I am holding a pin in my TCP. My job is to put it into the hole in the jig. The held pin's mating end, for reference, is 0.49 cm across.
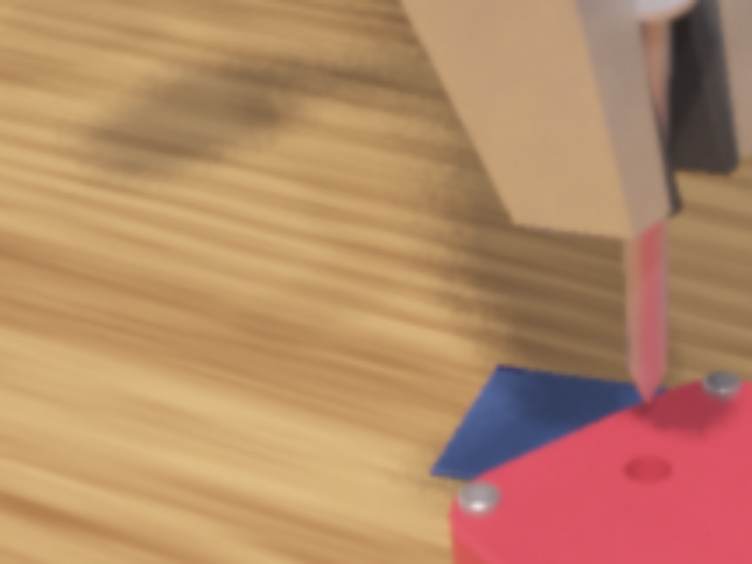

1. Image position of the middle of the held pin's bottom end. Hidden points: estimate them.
(647,400)
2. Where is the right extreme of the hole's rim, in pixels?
(672,469)
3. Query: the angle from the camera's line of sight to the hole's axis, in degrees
54.5
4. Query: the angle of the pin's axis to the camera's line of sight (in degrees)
37.9
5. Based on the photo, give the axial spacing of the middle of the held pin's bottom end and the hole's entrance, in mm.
8.6
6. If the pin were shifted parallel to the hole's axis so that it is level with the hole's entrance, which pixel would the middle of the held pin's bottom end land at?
(648,455)
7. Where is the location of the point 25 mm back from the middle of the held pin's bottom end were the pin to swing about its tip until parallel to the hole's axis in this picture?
(646,222)
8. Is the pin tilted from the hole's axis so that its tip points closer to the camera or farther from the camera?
farther
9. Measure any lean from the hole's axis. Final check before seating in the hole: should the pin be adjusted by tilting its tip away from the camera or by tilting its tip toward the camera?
It should be adjusted by tilting its tip 19.1° toward the camera.
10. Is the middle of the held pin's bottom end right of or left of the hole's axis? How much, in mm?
0.0 mm
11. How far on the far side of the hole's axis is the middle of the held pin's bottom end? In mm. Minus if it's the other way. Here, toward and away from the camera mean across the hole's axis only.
3.0
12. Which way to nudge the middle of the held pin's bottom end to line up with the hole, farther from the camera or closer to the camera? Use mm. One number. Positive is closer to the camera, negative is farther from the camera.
3.0
